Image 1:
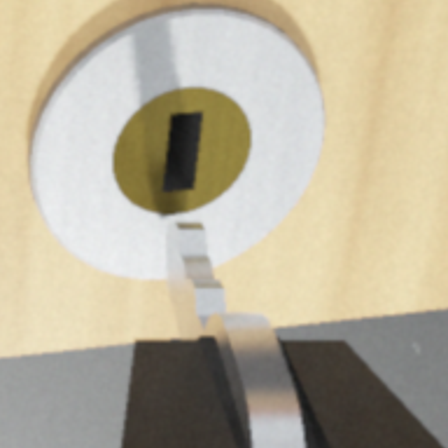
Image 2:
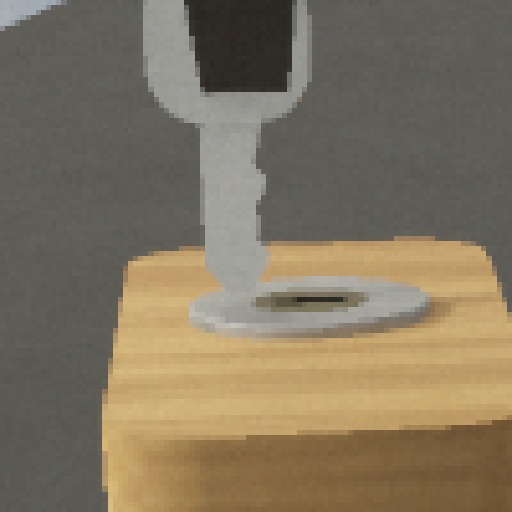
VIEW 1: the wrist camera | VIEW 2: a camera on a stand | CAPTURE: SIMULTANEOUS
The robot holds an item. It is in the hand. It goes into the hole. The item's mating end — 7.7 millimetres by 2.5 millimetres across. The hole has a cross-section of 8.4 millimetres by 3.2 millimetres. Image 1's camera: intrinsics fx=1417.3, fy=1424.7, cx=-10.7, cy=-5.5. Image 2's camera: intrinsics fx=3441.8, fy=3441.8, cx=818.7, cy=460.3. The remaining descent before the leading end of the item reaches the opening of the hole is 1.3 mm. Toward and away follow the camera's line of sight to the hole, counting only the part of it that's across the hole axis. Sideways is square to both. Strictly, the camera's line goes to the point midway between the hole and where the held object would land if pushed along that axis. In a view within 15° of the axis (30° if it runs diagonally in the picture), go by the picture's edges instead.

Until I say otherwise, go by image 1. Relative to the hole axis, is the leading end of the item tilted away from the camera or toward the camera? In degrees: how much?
away, 5 degrees

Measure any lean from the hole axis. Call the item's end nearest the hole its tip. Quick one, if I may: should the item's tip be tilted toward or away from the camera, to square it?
Toward

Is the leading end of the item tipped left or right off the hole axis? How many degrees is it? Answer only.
right, 8 degrees

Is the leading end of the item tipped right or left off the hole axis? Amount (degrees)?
right, 8 degrees

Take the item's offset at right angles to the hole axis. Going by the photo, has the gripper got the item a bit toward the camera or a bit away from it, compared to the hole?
A bit away from the camera, 7 mm.

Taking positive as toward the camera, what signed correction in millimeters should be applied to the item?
+7 mm

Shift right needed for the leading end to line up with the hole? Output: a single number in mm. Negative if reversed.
4

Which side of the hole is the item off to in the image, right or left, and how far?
Left, 4 mm
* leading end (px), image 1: [179, 234]
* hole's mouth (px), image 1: [182, 152]
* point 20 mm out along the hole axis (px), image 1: [265, 279]
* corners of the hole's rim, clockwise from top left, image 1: [170, 113], [203, 110], [194, 189], [161, 192]
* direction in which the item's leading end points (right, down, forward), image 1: [-0.04, -0.42, 0.91]
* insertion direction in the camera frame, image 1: [-0.21, -0.41, 0.89]
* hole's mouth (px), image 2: [310, 300]
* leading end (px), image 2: [240, 292]
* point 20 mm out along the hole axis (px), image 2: [302, 134]
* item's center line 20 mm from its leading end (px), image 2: [231, 123]
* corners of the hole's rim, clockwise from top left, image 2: [274, 299], [345, 296], [346, 301], [274, 305]
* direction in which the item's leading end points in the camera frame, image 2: [0.04, 1.00, 0.08]
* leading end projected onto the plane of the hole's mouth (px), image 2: [241, 303]
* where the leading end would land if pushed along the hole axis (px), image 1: [174, 226]
